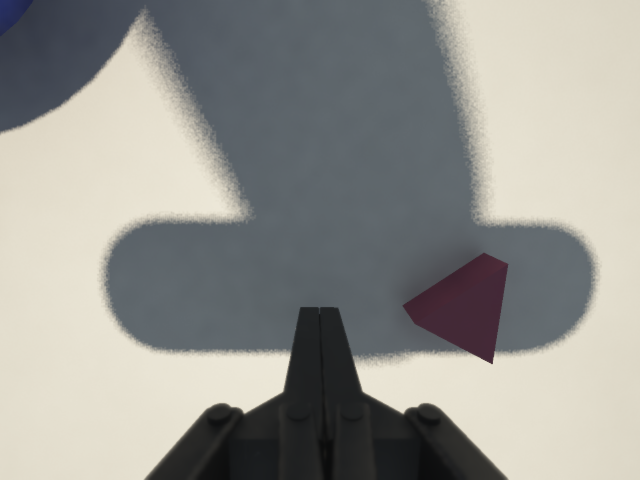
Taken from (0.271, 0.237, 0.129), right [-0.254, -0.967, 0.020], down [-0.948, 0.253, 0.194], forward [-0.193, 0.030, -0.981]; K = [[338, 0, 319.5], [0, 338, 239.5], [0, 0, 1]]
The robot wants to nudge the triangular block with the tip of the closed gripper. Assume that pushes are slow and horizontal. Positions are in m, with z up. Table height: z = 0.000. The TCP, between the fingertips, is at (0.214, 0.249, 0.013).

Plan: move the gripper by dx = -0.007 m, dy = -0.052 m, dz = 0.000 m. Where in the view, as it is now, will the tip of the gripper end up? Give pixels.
(458, 314)

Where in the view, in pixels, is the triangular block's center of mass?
(461, 309)

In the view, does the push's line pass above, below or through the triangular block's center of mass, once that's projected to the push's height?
Through it

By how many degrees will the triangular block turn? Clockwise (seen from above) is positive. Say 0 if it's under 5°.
0

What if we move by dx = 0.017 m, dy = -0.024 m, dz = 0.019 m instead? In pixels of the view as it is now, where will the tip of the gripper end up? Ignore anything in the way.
(381, 291)

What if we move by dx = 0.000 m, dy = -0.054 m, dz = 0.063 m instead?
(610, 419)

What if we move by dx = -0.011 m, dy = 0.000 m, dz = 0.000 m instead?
(326, 358)
